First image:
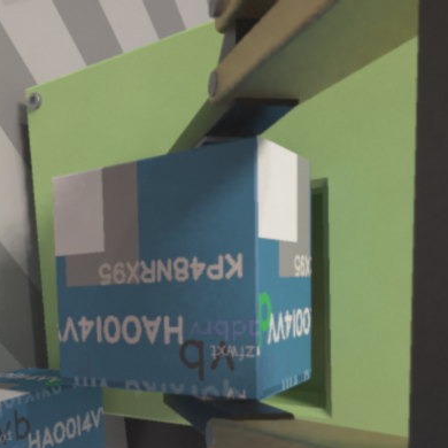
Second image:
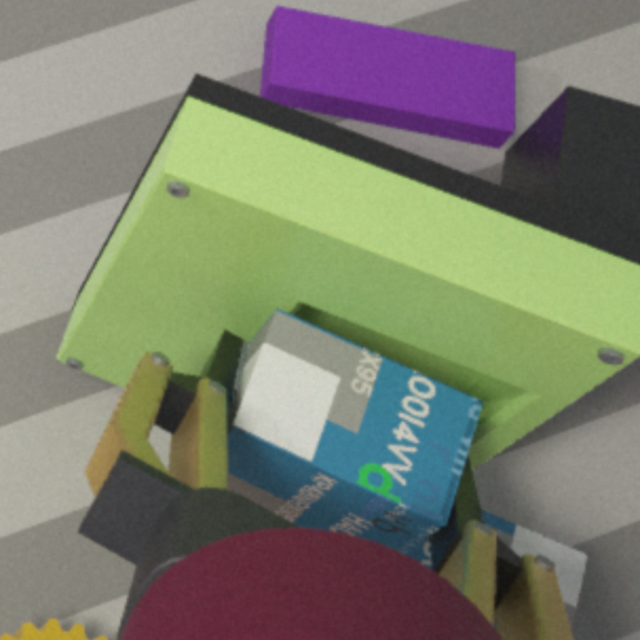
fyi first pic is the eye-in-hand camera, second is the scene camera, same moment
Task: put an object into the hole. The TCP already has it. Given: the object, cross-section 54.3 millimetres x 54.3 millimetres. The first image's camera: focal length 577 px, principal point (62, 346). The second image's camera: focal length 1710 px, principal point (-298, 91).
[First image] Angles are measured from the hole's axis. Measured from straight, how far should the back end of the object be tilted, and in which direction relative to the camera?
2°, away from the camera
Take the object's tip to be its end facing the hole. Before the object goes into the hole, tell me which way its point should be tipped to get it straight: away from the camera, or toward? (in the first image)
Toward
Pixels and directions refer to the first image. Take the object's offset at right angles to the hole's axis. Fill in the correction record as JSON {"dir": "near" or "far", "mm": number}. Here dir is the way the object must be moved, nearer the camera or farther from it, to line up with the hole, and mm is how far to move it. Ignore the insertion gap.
{"dir": "far", "mm": 1.7}
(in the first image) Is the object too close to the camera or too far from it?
Too close
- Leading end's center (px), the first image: (210, 276)
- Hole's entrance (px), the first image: (217, 303)
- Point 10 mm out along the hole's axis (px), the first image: (201, 307)
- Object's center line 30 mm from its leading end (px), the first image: (156, 277)
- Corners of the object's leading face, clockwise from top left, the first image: (126, 192), (311, 161), (311, 377), (132, 367)
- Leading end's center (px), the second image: (342, 389)
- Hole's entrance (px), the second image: (375, 386)
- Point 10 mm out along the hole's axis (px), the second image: (366, 419)
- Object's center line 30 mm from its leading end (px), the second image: (309, 486)
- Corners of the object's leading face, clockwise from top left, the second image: (277, 307), (483, 400), (403, 466), (218, 380)
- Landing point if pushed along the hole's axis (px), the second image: (346, 373)
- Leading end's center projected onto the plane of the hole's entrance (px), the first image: (218, 275)
